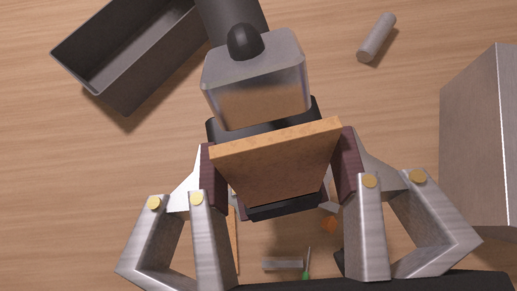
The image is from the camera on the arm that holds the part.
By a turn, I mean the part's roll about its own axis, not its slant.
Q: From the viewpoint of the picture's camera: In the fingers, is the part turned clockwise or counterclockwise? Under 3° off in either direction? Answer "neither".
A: Counterclockwise

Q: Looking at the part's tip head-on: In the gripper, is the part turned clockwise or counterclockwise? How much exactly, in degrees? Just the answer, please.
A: Clockwise, 8°

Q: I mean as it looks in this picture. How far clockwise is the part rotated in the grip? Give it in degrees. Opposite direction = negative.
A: -8
